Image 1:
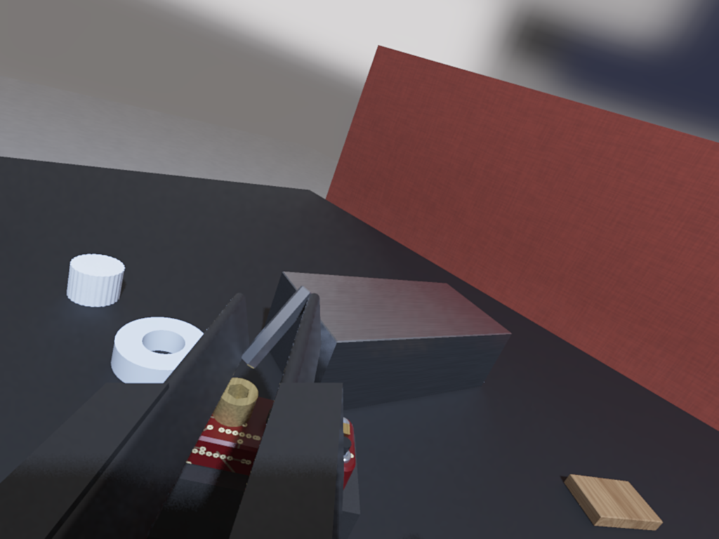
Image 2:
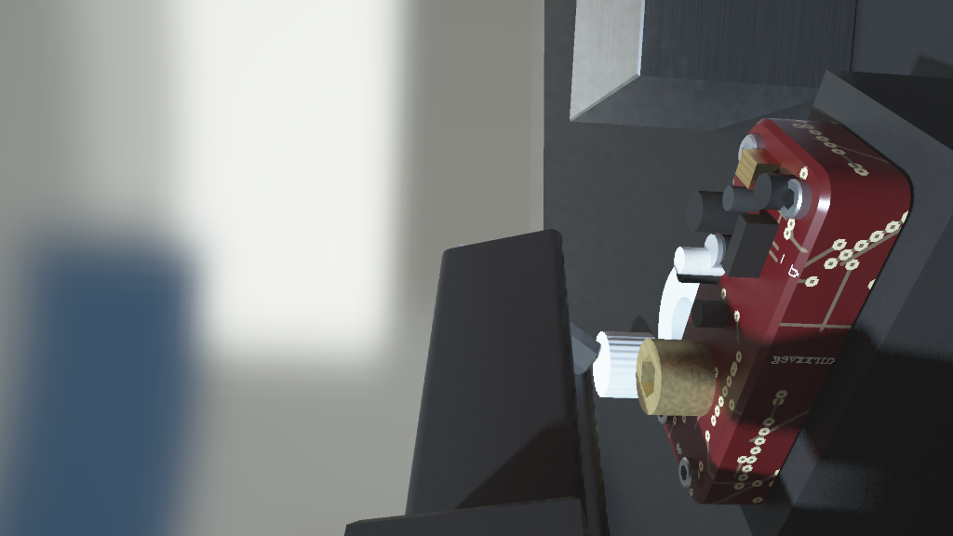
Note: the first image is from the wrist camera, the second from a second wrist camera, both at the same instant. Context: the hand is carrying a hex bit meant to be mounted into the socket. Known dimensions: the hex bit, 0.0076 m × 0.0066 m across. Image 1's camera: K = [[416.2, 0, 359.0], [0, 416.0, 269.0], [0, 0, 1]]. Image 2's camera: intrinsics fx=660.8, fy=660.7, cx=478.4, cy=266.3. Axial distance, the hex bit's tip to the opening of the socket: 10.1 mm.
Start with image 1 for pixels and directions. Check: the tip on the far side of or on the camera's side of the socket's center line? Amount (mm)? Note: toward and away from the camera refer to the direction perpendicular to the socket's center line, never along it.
4.1 mm to the far side
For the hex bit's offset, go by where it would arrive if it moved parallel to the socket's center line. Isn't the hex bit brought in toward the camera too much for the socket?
No
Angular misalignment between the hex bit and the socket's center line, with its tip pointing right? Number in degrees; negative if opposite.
-23.9
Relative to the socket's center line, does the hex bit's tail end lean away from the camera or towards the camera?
away
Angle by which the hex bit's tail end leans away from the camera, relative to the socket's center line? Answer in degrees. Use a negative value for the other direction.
24.8
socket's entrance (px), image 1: (238, 391)
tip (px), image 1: (246, 362)
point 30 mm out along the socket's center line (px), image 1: (260, 323)
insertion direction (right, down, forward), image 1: [-0.35, 0.87, 0.35]
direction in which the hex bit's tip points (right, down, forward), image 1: [-0.64, 0.75, -0.14]
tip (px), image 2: (591, 361)
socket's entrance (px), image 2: (647, 376)
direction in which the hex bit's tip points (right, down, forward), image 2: [0.81, 0.59, -0.03]
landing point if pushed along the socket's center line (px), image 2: (642, 362)
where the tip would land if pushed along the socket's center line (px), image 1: (240, 383)
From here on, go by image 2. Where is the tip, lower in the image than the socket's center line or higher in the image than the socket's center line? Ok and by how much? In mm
2.5 mm higher
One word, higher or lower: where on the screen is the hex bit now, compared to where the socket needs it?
higher
